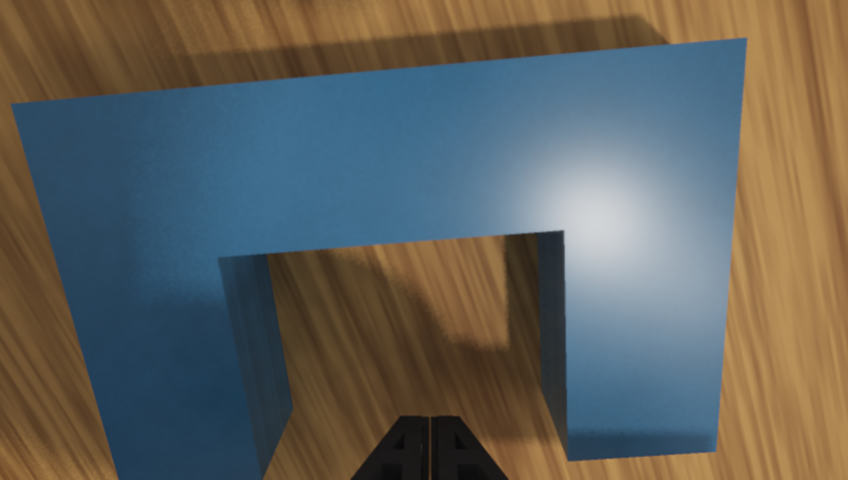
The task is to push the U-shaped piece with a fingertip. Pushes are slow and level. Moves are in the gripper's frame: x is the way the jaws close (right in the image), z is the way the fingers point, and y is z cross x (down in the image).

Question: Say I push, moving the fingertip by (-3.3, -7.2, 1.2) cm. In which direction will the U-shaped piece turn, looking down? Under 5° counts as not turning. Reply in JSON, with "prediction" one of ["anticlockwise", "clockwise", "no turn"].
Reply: {"prediction": "clockwise"}

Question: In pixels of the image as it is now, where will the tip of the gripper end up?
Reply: (240, 69)
